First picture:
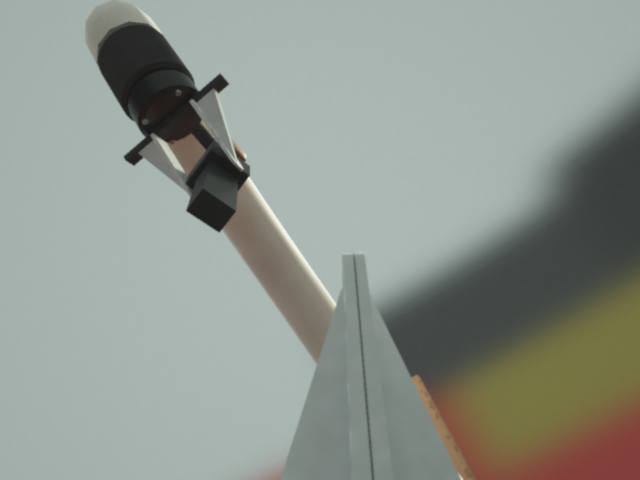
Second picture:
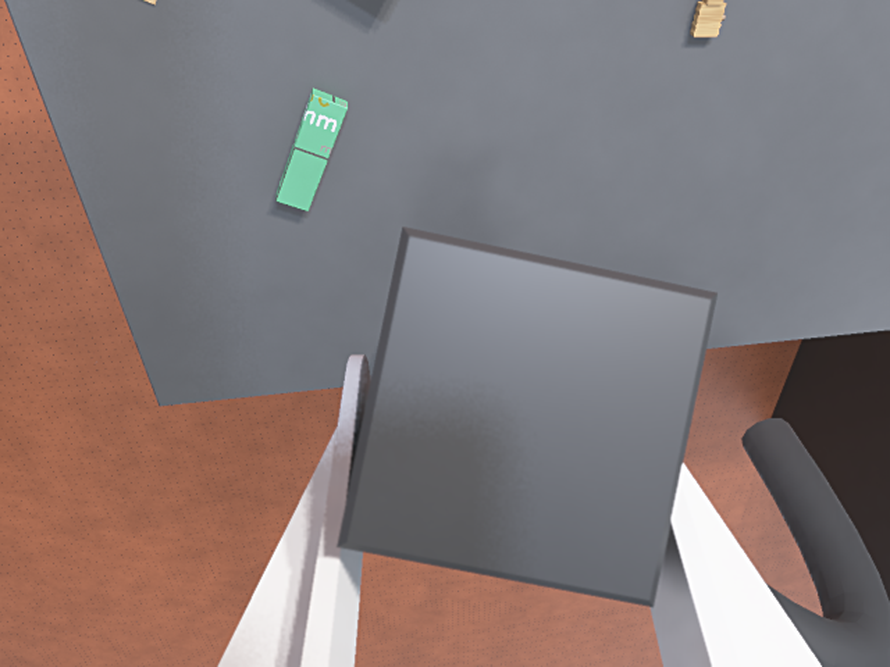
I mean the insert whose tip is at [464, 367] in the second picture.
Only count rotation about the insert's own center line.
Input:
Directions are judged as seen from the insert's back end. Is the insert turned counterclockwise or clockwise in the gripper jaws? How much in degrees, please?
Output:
Clockwise, 13 deg
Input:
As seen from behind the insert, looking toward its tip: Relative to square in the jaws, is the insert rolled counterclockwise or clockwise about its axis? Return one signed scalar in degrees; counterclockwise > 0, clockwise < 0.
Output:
-13
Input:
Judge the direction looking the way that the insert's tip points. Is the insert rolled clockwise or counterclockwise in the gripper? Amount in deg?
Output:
Clockwise, 13 deg
